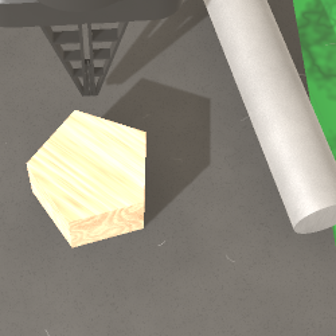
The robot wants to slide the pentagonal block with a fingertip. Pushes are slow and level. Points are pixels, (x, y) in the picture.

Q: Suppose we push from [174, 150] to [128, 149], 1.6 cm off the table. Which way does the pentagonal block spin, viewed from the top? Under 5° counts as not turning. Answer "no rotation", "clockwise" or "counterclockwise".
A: counterclockwise
